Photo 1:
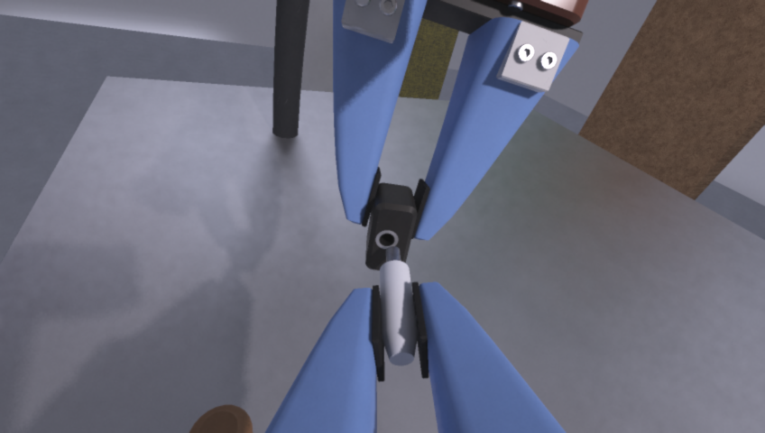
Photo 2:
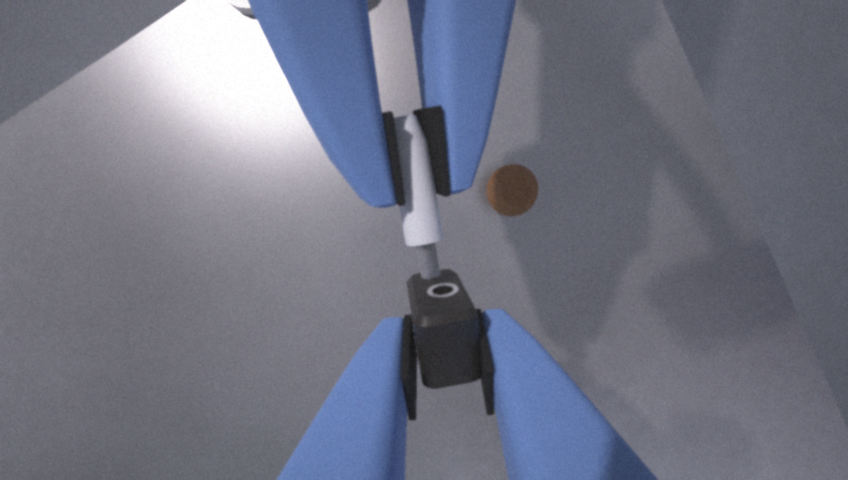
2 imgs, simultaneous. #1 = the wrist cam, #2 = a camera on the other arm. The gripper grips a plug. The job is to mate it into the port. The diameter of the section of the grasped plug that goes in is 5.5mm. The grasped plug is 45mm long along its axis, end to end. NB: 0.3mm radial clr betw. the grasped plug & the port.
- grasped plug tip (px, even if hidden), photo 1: [392, 249]
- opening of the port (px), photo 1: [386, 239]
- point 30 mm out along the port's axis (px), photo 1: [389, 292]
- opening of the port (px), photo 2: [442, 290]
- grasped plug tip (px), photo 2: [431, 278]
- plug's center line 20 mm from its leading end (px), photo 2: [419, 209]
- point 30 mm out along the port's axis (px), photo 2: [430, 184]
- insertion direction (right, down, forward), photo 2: [0.12, 0.95, 0.30]
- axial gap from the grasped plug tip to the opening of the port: 3 mm
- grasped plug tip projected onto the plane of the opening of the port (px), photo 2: [432, 288]
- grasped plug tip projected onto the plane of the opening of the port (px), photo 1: [392, 245]
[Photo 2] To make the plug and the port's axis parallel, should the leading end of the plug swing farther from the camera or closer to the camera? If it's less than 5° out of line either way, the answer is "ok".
farther
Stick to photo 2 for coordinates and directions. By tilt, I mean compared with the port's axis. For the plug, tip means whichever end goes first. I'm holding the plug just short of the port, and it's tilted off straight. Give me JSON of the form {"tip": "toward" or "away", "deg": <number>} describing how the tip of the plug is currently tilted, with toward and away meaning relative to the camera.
{"tip": "toward", "deg": 8}
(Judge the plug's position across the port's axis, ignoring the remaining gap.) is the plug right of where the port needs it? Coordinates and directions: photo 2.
no
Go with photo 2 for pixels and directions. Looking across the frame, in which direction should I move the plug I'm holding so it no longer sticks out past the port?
To the right.
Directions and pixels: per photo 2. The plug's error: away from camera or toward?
Away from the camera.
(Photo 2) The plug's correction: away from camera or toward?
Toward the camera.
